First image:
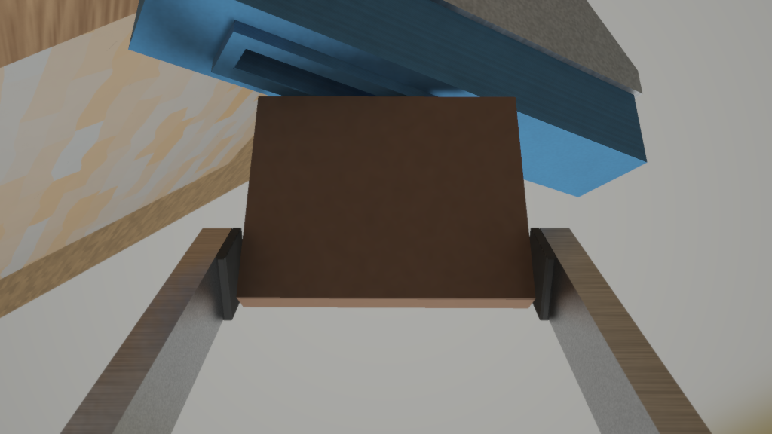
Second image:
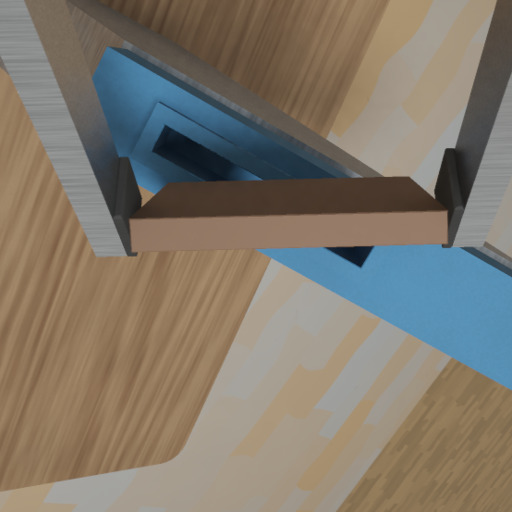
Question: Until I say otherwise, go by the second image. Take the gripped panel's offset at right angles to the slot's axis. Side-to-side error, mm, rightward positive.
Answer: 6 mm
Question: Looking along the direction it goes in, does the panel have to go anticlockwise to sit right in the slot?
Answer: No
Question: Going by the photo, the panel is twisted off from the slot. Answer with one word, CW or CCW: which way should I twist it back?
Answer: CW
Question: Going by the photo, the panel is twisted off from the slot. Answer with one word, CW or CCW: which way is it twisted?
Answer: CCW
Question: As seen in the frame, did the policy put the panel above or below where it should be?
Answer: Above
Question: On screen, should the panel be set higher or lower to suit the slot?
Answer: lower
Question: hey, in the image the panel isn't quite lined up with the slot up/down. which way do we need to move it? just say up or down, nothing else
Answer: down
